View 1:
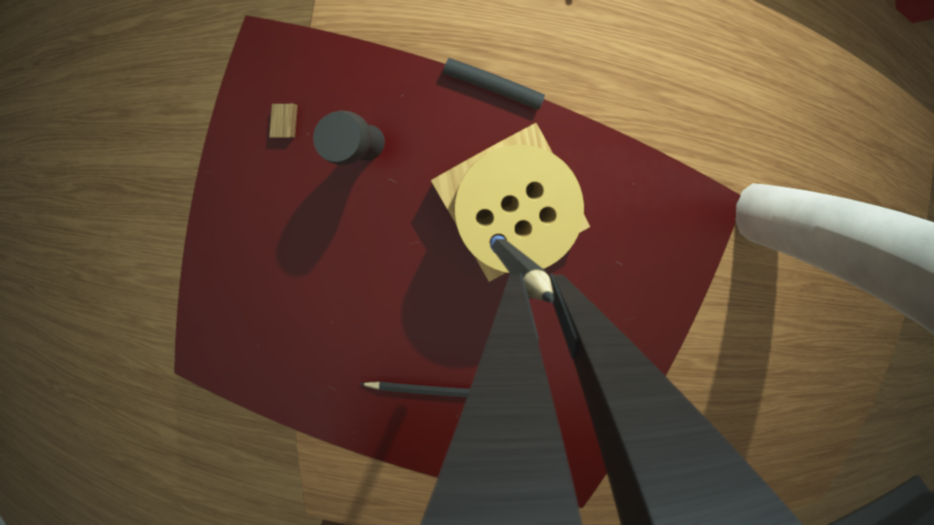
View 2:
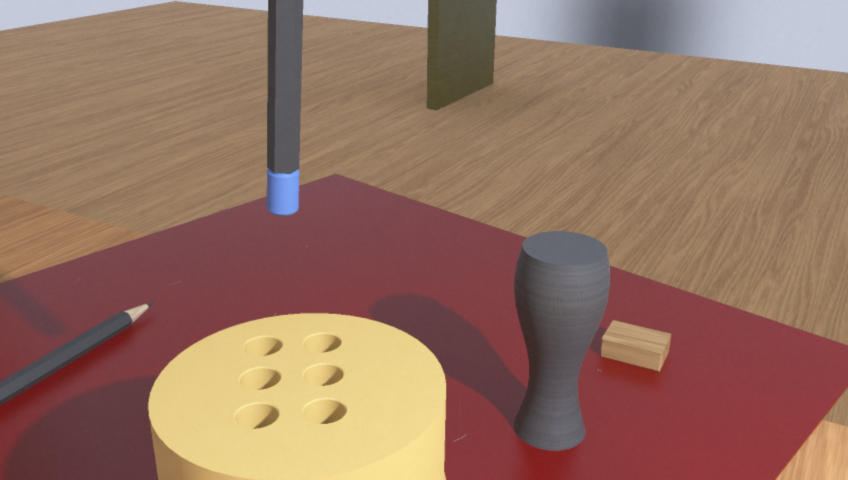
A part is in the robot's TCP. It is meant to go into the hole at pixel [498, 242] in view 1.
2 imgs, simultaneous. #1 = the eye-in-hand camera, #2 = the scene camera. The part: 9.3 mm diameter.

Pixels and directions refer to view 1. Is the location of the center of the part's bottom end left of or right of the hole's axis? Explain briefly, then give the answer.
Leading end at (497, 243), hole at (498, 242)
Gap along the axis ≈ 46.2 mm
Pushed straight in, it lands at (492, 230)
Its miss has a component of 5.7 px left
Scale that way ≈ 1.51 px/mm
Offset = 5.7 / 1.51 = 3.8 mm
=> Left

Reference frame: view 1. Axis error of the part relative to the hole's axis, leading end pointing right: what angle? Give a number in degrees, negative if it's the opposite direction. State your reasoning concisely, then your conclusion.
Leading end at (497, 243)
50 mm back along its center line: (508, 255)
If it were straight, that would be at (506, 265)
The difference has a component of 2.2 px right
At about 2.29 px/mm, that's 2.2 / 2.29 = 1.0 mm
Its back end leans asin(1.0 / 50) = 1° that way, so its leading end points left
=> -1

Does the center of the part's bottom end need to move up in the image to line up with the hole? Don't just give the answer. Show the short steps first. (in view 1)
Leading end at (497, 243), hole at (498, 242)
Gap along the axis ≈ 46.2 mm
Pushed straight in, it lands at (492, 230)
Its miss has a component of 11.8 px up in the image
Scale that way ≈ 1.49 px/mm
Offset = 11.8 / 1.49 = 7.9 mm
=> No

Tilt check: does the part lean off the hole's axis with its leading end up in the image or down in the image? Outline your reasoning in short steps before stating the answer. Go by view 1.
Leading end at (497, 243)
50 mm back along its center line: (508, 255)
If it were straight, that would be at (506, 265)
The difference has a component of 10.5 px up in the image
At about 2.24 px/mm, that's 10.5 / 2.24 = 4.7 mm
Its back end leans asin(4.7 / 50) = 5° that way, so its leading end points down in the image
=> Down
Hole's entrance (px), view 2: (263, 345)
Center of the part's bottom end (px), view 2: (282, 210)
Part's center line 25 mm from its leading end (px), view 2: (283, 131)
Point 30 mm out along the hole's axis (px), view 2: (256, 260)
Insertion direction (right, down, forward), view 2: [-0.01, 0.91, 0.40]
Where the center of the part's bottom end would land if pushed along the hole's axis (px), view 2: (290, 344)
